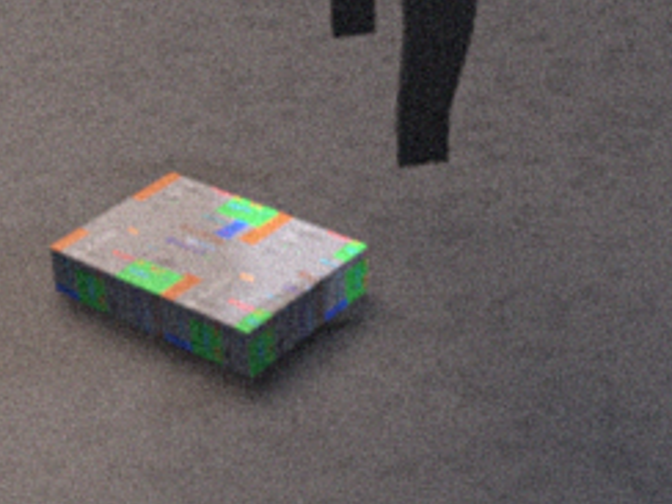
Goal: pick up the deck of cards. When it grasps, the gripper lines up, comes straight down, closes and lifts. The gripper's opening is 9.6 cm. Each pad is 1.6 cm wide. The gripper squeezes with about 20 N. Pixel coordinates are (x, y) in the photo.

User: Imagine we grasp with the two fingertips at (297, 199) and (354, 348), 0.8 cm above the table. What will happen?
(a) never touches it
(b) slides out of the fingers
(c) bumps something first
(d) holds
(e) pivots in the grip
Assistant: b
